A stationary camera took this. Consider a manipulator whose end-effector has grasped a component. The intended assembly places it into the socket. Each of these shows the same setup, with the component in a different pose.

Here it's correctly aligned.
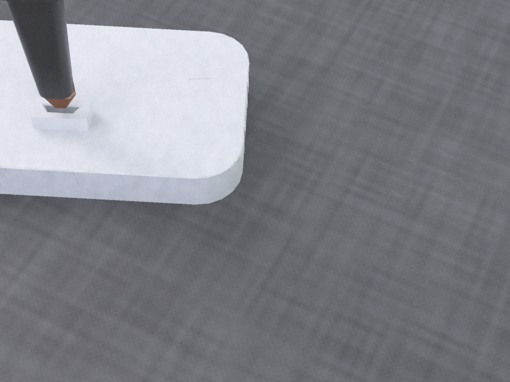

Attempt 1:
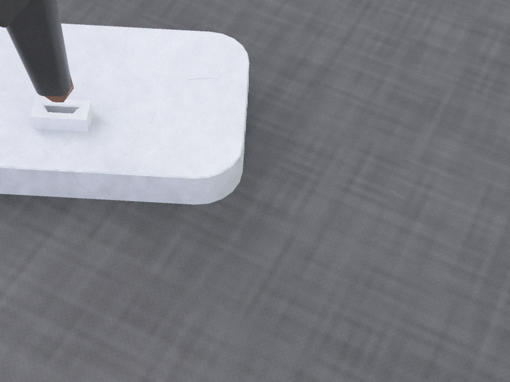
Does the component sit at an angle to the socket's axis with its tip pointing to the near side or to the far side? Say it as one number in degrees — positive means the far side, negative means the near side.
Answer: 7
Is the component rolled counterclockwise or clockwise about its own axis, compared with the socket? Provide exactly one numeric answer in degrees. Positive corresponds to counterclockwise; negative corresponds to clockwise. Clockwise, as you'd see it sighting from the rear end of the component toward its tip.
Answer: 4
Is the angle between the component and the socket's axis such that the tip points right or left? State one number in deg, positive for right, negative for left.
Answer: 3

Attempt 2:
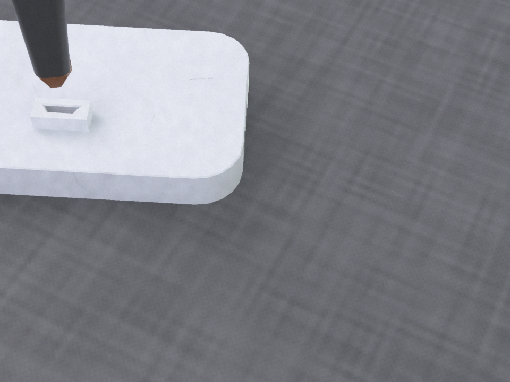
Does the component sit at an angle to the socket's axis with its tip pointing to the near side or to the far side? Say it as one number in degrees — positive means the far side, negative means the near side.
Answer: 2
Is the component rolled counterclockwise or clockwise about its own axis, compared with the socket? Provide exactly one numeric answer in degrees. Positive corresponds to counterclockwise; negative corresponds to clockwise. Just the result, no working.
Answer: 14
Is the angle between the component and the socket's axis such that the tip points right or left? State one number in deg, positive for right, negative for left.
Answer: -1

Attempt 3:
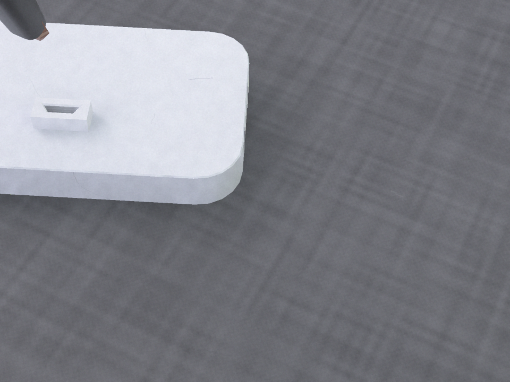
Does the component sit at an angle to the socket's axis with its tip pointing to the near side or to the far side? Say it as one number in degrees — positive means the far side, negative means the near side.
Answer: 18
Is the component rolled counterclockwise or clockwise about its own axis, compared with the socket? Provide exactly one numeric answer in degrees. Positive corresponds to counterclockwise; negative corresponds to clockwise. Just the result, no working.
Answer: -23
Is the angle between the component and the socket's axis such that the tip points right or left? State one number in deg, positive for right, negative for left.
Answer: 11

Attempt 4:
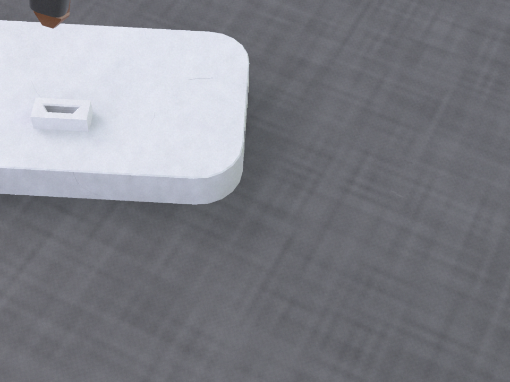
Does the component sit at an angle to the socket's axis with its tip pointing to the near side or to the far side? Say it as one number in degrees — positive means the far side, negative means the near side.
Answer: 6
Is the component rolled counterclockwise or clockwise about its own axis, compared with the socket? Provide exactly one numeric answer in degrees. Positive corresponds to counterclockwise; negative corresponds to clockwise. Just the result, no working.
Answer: -7
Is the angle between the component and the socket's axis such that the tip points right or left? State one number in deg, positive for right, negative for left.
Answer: -11

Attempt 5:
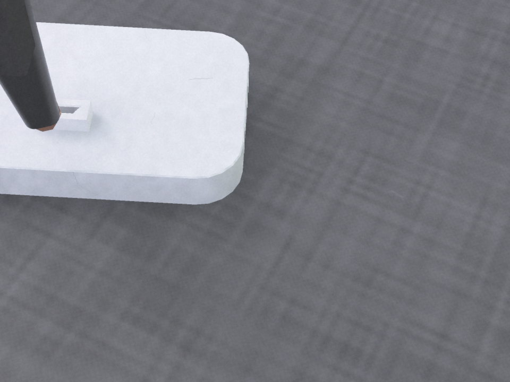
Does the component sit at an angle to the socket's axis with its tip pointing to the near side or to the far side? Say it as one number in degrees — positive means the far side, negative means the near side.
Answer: 11
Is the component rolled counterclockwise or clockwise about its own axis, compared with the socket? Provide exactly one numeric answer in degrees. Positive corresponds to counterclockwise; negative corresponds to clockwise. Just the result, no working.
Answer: 18
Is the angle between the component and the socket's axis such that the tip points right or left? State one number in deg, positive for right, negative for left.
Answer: 4

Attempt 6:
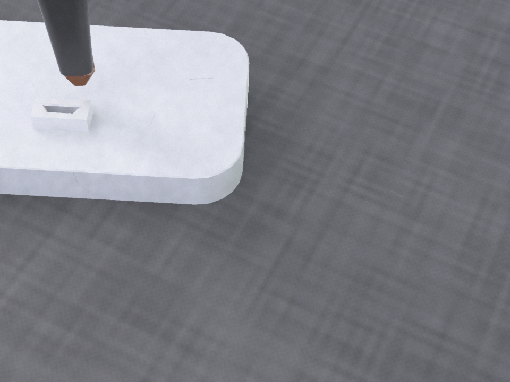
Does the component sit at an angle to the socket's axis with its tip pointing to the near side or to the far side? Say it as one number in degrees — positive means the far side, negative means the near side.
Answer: 0
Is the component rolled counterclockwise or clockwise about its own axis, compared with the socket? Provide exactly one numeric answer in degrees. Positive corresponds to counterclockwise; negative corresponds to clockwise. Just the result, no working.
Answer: 9
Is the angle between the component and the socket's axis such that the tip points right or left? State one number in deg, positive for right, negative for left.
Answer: 0

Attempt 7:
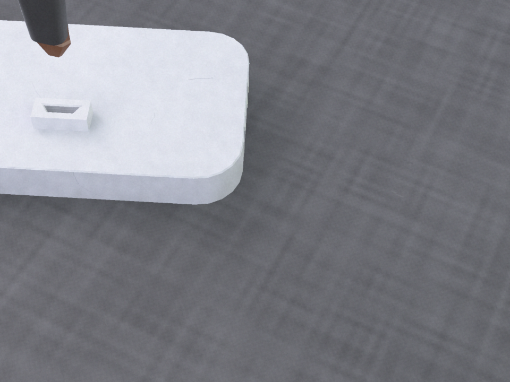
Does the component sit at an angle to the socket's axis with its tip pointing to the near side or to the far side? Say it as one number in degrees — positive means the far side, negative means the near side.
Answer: 0
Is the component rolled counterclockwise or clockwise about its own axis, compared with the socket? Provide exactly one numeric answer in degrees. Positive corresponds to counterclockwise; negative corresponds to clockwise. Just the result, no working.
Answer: -13
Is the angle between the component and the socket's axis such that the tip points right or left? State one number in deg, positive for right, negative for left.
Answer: 0
